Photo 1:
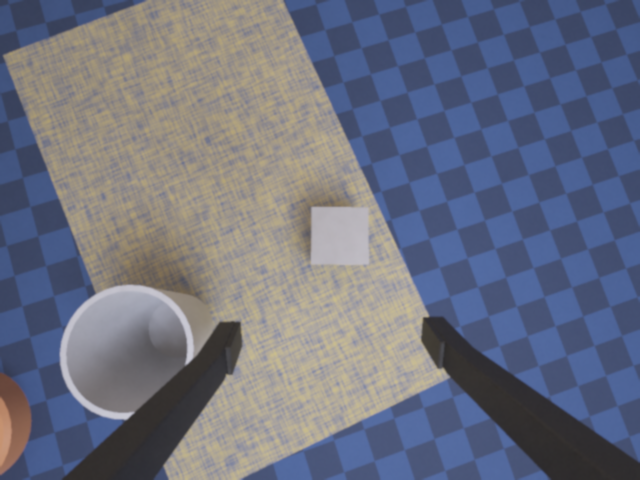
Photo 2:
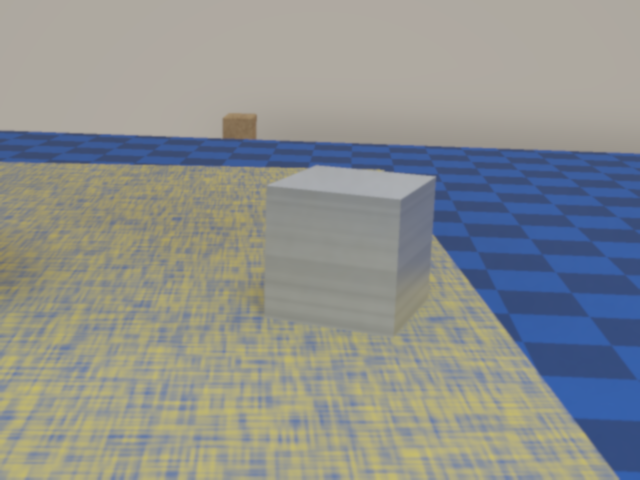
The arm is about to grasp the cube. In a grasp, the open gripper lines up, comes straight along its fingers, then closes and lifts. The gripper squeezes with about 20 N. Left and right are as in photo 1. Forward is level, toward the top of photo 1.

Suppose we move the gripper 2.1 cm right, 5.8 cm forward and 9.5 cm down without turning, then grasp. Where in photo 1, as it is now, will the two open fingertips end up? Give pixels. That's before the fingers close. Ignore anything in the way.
[296, 232] and [405, 230]

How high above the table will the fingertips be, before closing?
3.0 cm

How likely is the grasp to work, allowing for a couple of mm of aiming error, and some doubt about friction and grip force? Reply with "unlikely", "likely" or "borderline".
likely

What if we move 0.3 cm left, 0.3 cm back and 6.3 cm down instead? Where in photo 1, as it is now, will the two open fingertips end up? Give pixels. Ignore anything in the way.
[257, 318] and [385, 315]

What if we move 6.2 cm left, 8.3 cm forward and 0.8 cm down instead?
[126, 164] and [293, 163]
